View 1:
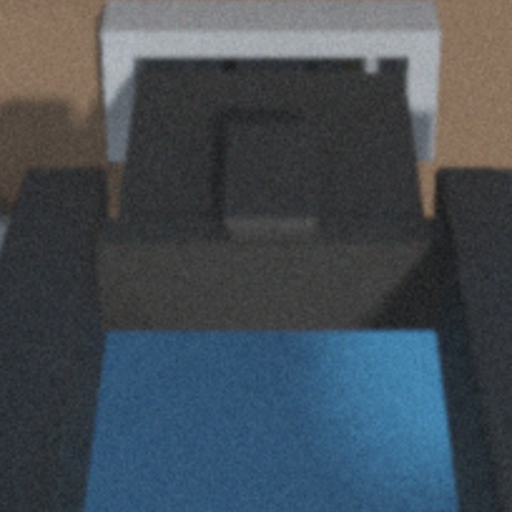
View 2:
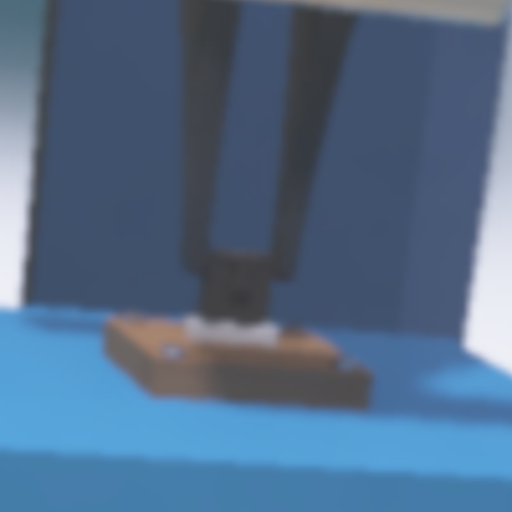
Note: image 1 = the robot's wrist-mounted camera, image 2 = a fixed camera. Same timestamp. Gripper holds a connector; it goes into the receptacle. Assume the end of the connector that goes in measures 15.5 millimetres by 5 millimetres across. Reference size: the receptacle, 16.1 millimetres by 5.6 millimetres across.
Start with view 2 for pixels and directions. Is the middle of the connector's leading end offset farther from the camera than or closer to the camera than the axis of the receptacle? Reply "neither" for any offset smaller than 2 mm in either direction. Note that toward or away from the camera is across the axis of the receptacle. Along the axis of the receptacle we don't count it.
neither
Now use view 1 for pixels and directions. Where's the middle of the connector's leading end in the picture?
[271, 105]
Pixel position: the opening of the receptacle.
[271, 97]
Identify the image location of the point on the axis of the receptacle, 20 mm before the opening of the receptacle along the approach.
[271, 338]
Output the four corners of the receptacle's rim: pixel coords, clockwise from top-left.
[133, 56], [409, 56], [405, 136], [136, 136]
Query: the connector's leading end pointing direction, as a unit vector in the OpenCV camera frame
[0.00, -0.42, 0.91]
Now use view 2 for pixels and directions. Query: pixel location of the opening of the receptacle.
[231, 324]
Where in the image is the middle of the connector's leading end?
[231, 320]
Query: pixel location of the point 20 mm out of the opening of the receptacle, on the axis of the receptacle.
[241, 236]
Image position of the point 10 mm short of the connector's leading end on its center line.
[236, 277]
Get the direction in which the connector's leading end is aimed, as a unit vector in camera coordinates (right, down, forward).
[-0.12, 0.96, 0.26]
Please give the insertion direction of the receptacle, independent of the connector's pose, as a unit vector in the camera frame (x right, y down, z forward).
[-0.12, 0.96, 0.26]
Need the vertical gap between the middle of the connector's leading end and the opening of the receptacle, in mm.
1
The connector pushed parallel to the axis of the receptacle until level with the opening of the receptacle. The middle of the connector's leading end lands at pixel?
[231, 324]
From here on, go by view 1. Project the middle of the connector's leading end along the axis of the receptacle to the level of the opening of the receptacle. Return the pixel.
[271, 97]
